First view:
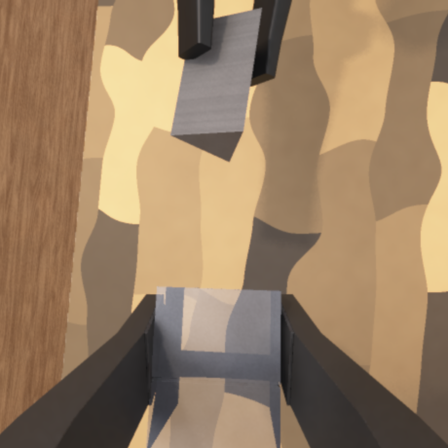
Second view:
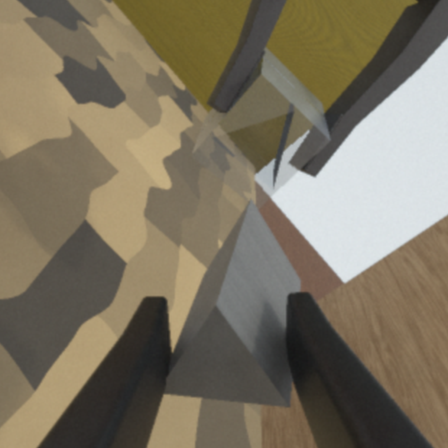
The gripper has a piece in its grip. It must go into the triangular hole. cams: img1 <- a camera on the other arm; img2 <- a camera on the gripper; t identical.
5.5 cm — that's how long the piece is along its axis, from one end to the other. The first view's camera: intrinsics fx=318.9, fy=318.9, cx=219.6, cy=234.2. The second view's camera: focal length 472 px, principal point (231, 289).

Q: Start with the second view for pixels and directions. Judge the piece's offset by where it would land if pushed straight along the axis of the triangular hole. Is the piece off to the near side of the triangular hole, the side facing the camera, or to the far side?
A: far

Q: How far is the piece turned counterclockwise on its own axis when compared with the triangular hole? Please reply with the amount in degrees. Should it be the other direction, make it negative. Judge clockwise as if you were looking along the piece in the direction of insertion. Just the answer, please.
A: +43

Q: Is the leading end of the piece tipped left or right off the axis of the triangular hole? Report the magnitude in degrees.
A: Right, 5°

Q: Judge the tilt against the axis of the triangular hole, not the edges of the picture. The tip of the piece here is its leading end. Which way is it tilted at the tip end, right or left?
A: right

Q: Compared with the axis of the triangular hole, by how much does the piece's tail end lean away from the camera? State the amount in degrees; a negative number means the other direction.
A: -4
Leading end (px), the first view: (214, 144)
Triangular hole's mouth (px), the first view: (223, 289)
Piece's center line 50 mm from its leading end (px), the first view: (231, 41)
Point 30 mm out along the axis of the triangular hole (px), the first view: (225, 210)
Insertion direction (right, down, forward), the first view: [-0.04, 0.98, -0.17]
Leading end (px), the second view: (251, 253)
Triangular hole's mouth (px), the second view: (259, 148)
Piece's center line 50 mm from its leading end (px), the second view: (223, 357)
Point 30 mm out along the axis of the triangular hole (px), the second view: (256, 180)
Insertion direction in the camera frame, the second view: [0.08, -0.62, 0.78]
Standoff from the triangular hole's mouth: 61 mm
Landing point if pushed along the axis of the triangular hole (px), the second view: (257, 172)
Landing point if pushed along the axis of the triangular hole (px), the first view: (208, 288)

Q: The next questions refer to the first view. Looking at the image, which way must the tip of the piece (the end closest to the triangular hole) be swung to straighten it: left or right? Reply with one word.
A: right

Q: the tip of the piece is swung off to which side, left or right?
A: left

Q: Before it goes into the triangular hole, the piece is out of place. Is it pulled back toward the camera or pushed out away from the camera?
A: Pushed out

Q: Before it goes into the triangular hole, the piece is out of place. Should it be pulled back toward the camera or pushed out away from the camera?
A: Pulled back
